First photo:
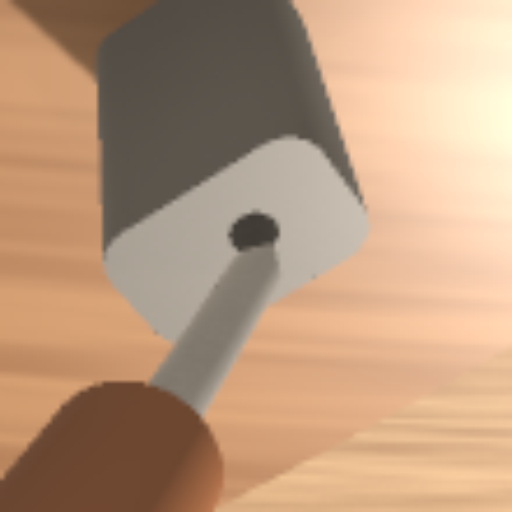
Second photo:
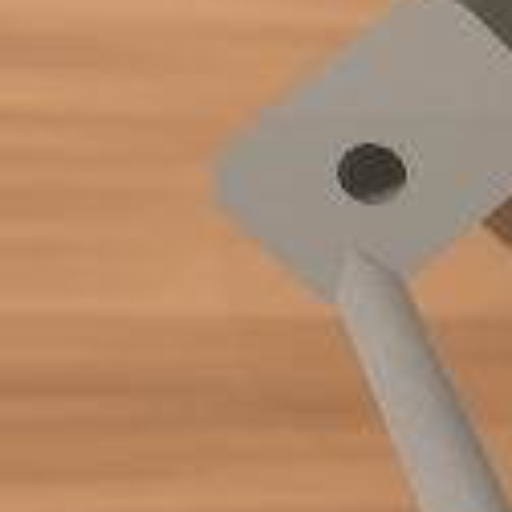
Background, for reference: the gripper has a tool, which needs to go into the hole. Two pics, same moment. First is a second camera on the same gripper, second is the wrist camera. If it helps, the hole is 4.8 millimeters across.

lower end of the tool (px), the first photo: [270, 247]
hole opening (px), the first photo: [254, 233]
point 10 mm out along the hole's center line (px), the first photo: [265, 297]
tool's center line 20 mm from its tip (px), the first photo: [217, 333]
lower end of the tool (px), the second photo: [353, 250]
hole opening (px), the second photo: [372, 174]
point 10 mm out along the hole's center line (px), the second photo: [343, 209]
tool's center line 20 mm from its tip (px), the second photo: [418, 397]
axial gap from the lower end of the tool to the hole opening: 0.76 cm
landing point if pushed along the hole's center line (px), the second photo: [374, 222]
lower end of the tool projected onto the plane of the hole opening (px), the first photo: [261, 200]
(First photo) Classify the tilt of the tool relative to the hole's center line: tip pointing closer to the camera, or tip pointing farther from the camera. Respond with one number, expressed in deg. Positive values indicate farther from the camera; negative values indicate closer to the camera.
+19
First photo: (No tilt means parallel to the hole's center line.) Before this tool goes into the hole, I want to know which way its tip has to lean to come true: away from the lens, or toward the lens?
Toward the lens
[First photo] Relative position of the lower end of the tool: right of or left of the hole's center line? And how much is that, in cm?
0.13 cm right
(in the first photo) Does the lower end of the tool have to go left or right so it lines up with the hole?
left
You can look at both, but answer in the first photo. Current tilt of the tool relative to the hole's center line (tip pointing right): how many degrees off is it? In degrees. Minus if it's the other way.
+15
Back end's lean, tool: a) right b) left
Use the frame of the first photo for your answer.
b
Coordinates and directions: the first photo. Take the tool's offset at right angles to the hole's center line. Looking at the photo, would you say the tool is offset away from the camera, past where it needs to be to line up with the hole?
No
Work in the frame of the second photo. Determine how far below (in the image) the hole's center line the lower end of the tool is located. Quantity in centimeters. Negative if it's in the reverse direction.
+0.37
